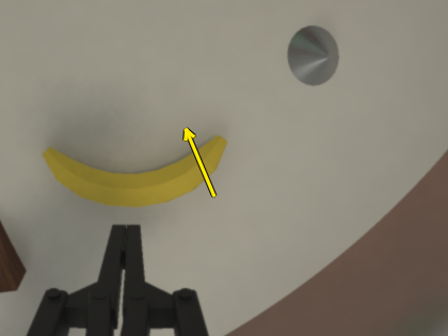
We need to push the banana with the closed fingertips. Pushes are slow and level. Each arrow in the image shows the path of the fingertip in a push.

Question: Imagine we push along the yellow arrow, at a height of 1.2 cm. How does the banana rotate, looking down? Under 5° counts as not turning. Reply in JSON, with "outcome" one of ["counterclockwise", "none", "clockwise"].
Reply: {"outcome": "counterclockwise"}
